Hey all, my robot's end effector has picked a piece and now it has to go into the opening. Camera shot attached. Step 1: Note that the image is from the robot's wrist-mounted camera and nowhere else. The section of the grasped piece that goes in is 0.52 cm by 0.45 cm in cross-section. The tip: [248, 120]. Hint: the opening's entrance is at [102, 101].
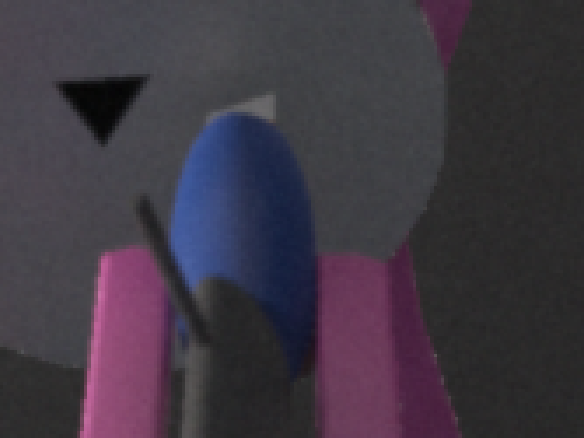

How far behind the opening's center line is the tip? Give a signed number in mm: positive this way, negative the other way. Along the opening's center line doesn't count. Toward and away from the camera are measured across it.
2.4
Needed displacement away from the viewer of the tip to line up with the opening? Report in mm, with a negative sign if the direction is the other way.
-2.4
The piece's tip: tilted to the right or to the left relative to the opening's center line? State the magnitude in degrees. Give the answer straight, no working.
Right, 9°
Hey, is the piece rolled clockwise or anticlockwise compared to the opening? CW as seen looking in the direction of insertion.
Anticlockwise
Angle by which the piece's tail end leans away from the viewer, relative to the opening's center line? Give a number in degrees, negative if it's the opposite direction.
-10
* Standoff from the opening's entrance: 3.0 mm
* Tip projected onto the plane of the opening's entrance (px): [241, 96]
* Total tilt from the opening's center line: 14°
